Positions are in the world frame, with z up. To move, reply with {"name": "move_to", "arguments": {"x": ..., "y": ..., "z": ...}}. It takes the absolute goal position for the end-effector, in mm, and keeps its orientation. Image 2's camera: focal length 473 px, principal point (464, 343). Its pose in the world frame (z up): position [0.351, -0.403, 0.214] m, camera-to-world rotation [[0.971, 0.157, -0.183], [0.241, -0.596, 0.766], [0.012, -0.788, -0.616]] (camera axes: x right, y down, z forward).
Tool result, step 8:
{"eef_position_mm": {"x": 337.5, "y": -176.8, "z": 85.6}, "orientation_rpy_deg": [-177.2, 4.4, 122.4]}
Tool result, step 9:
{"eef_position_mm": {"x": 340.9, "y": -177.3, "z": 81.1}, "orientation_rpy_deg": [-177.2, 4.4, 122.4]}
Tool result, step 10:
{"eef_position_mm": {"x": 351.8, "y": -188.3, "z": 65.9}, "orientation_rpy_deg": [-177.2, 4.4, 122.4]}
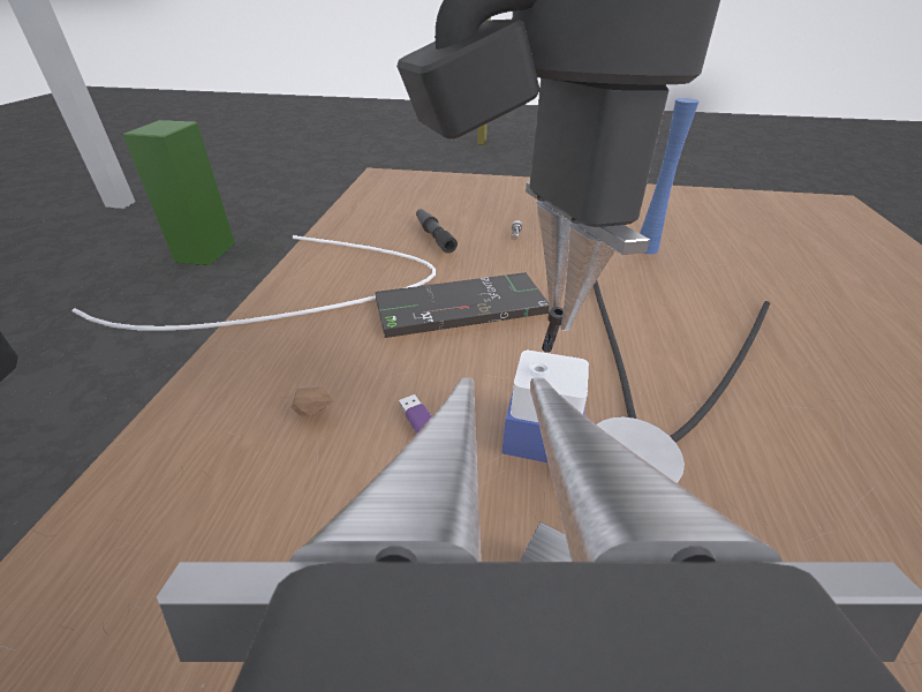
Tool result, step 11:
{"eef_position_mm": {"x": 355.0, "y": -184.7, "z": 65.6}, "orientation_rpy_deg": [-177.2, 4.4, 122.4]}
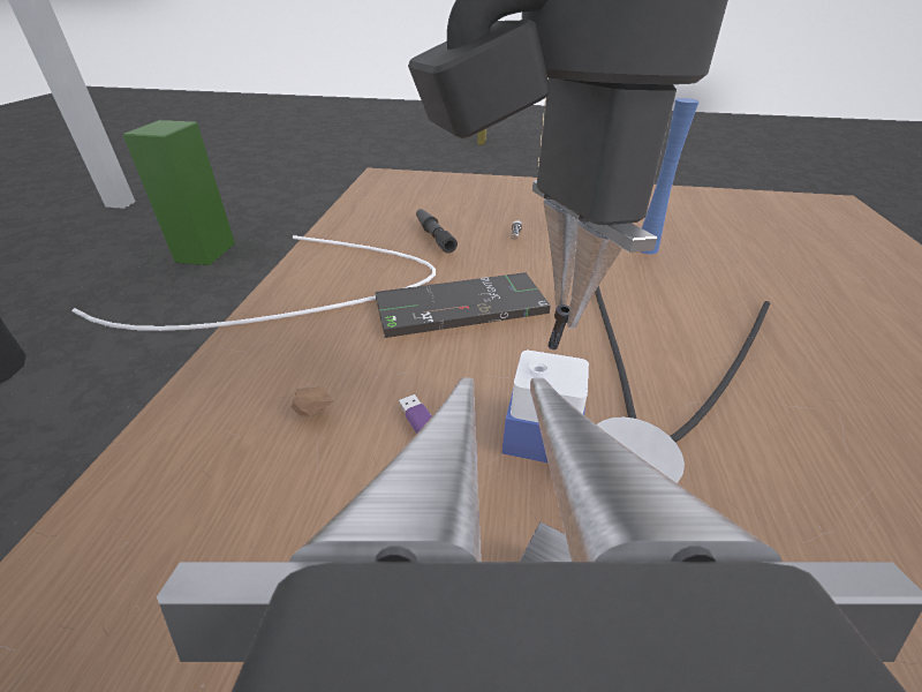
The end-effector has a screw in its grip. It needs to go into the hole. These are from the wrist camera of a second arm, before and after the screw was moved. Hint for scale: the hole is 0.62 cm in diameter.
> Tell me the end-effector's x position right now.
355.0
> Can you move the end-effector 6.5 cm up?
{"name": "move_to", "arguments": {"x": 355.0, "y": -184.7, "z": 130.6}}
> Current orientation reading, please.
[-177.2, 4.4, 122.4]
